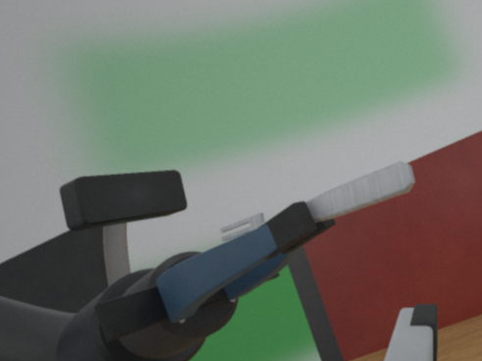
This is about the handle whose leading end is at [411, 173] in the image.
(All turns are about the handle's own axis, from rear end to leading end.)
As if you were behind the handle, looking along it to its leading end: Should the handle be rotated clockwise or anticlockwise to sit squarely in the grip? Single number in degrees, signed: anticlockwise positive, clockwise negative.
-9
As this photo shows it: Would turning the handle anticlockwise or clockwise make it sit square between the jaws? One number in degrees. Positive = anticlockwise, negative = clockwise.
9
